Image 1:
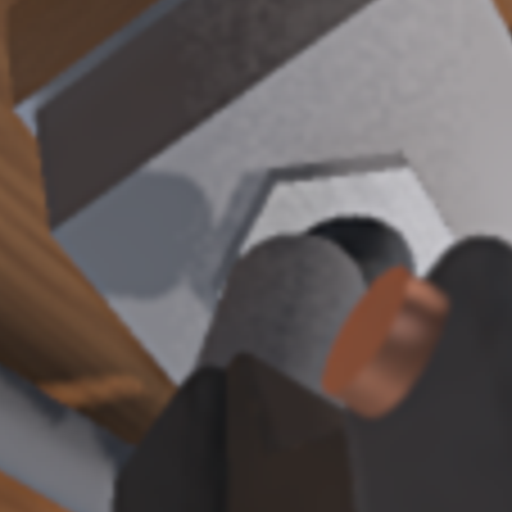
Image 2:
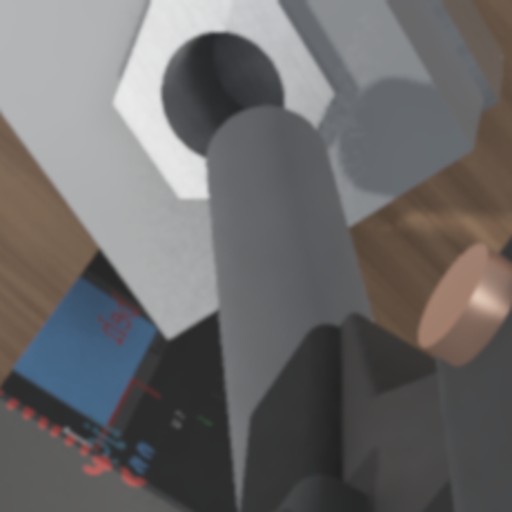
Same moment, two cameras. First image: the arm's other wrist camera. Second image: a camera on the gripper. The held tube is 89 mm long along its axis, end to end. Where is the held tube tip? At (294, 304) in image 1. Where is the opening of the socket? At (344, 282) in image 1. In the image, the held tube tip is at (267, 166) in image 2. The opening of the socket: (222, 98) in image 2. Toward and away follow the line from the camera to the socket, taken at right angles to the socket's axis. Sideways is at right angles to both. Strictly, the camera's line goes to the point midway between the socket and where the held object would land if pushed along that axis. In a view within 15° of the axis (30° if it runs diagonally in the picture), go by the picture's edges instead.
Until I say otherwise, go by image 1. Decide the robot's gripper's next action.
Tilt the held tube's tail end 10° to the right and 16° away from the viewer, pivoting on its tip. Move the held tube 5.1 mm to the right and 6.9 mm away from the viewer. Then slide it straight in.
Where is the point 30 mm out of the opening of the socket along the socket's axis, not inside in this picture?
(416, 450)
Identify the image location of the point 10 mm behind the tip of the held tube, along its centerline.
(286, 341)
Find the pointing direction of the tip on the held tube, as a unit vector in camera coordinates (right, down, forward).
[0.12, -0.49, 0.86]
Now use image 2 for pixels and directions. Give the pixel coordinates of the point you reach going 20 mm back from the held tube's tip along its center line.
(284, 257)
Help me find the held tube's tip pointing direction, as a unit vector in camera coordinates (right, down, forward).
[-0.12, -0.65, 0.75]
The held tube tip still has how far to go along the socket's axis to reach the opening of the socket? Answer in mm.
11.8 mm
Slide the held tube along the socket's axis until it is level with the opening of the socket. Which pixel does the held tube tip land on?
(286, 141)
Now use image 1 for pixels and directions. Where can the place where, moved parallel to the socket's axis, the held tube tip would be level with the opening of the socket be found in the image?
(272, 245)
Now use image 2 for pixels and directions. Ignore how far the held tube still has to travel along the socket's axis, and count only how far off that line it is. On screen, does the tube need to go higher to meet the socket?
Yes
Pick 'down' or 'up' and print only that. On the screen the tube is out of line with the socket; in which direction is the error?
down
